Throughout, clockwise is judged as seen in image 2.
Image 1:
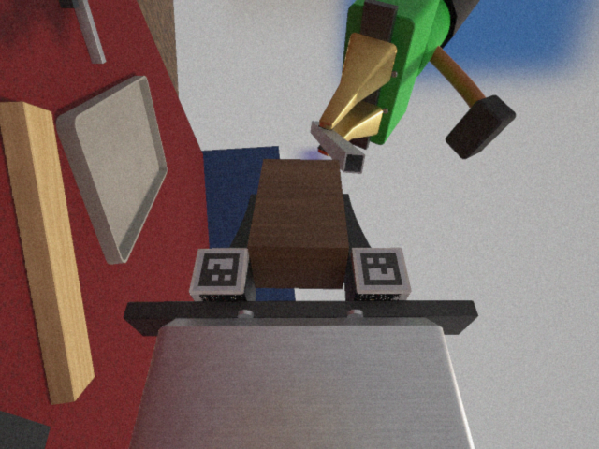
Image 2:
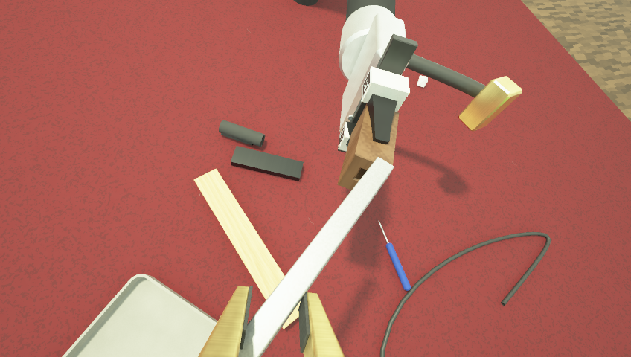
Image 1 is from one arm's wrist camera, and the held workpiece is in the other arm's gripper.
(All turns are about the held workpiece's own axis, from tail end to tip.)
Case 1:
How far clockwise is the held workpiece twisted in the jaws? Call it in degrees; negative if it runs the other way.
-11

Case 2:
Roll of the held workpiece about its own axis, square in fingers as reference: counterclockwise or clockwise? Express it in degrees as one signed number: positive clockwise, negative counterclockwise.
-11

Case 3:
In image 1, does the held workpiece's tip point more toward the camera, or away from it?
toward
